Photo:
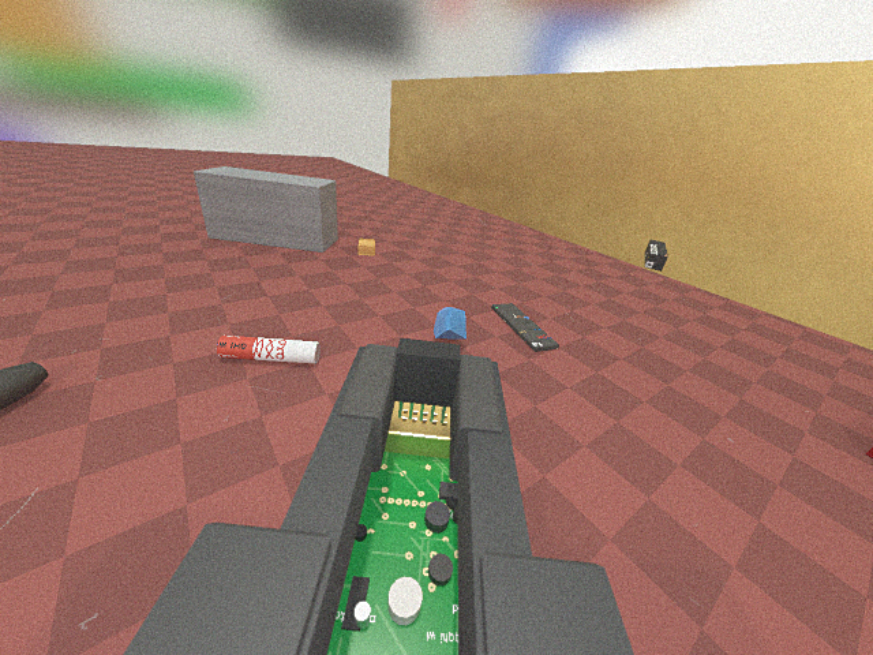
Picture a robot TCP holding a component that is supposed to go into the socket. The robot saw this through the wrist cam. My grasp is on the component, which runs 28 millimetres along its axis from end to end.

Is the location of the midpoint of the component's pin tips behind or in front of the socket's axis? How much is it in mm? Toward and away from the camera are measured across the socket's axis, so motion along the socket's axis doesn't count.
2.7 mm in front
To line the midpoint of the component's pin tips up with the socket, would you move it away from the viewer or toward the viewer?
away
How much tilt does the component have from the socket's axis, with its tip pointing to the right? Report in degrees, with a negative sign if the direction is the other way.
0
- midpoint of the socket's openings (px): (424, 417)
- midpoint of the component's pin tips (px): (421, 415)
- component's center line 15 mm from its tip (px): (425, 380)
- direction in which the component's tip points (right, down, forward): [-0.11, 0.87, 0.49]
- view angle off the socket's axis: 44°
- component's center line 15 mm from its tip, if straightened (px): (425, 380)
